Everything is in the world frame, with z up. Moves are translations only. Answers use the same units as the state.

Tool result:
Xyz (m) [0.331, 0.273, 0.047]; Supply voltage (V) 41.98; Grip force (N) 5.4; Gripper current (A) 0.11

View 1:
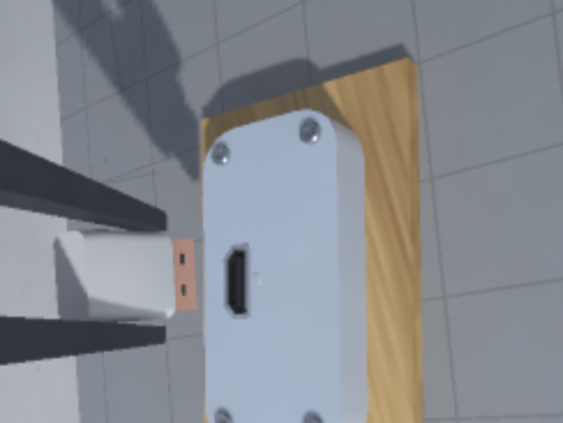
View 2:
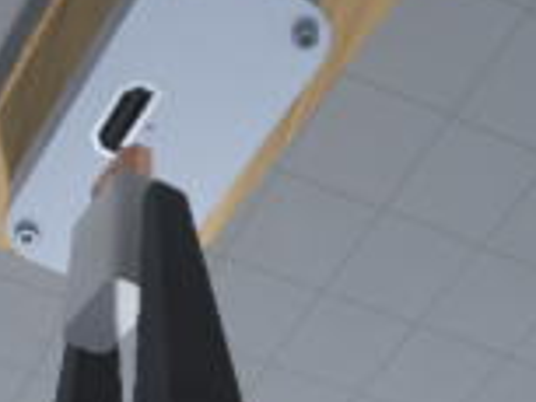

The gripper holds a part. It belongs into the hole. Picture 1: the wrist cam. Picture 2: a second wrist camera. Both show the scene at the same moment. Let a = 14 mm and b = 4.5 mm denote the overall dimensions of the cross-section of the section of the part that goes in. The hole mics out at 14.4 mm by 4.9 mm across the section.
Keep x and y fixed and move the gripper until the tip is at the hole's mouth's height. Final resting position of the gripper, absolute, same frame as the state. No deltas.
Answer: [0.331, 0.273, 0.030]
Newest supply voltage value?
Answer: 41.98 V
